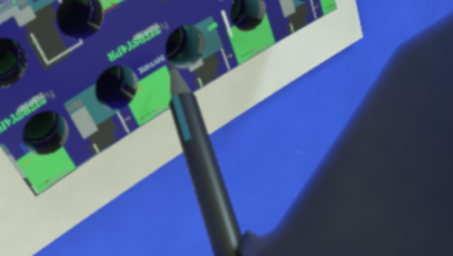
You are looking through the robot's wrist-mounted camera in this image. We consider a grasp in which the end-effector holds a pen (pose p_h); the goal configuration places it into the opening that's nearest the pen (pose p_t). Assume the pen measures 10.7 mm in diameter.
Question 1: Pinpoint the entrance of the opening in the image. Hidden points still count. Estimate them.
[185, 46]

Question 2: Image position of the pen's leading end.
[170, 62]

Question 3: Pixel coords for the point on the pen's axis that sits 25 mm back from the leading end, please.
[186, 112]

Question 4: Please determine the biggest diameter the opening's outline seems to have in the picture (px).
44

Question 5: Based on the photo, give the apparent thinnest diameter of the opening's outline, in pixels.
38

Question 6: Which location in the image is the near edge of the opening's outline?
[167, 38]

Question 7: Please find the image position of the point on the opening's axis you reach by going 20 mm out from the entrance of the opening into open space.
[210, 56]

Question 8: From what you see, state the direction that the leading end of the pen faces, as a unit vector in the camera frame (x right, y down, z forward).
[-0.28, -0.87, 0.40]

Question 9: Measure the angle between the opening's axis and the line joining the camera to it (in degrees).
30

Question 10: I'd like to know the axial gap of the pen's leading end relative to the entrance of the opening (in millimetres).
6.2

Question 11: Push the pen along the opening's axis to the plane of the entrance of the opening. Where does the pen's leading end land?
[163, 59]

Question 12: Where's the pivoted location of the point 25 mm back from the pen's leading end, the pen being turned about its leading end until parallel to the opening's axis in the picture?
[201, 77]

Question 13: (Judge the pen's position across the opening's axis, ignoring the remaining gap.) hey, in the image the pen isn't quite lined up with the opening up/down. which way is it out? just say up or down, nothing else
down

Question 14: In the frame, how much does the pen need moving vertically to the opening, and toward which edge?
8.2 mm, toward the top edge

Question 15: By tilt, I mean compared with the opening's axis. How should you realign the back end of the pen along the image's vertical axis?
Tilt it up

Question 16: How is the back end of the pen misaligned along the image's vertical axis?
Tilted down

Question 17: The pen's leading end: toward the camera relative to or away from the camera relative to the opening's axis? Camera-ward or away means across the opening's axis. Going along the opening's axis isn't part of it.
Toward

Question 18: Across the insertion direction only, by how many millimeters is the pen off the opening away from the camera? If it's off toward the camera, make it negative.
-6.6 mm

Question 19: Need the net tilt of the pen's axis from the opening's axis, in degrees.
34
